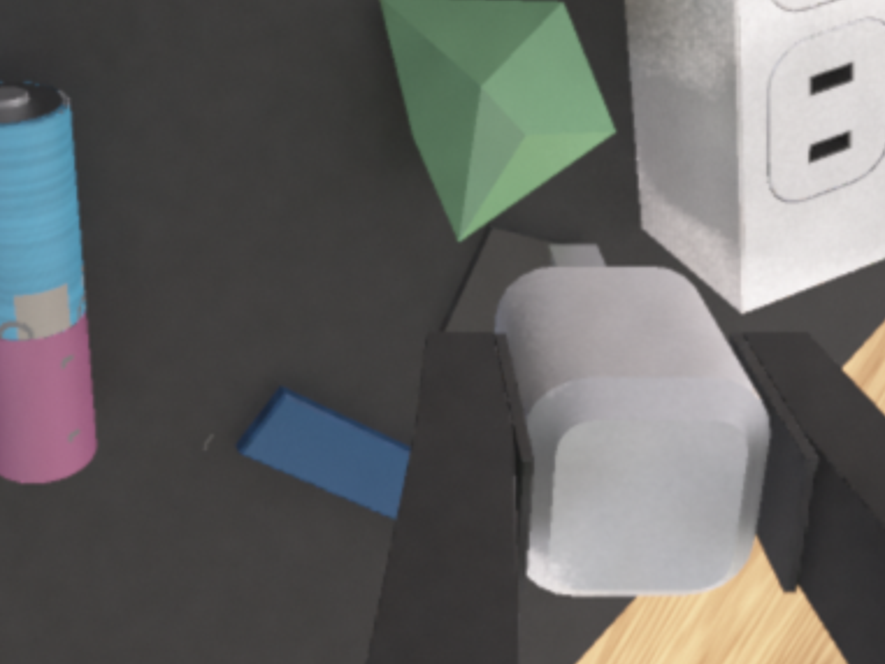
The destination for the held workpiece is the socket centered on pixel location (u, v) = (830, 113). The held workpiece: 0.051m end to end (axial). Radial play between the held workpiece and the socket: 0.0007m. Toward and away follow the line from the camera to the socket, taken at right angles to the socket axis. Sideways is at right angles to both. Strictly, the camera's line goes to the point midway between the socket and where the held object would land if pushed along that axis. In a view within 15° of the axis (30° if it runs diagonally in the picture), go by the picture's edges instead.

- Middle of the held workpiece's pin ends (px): (569, 292)
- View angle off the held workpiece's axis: 26.2°
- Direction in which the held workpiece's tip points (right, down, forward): [0.00, -0.39, 0.92]
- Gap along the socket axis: 27.8 mm
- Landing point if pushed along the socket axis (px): (485, 205)
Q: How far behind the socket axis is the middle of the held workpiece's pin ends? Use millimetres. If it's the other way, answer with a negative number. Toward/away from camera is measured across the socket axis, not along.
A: -44.8
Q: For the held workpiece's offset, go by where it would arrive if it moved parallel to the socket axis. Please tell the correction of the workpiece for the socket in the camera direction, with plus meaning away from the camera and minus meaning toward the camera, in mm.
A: +44.8 mm
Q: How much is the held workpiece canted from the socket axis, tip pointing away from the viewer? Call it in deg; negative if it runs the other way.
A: 19.2
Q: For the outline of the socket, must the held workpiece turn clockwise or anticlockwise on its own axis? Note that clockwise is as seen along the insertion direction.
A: Anticlockwise
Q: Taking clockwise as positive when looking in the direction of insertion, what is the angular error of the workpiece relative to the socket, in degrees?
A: 12.1°
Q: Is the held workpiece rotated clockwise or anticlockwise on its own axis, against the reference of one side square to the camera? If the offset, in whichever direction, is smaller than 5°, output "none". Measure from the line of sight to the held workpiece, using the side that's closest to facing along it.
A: Clockwise
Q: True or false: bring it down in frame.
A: False
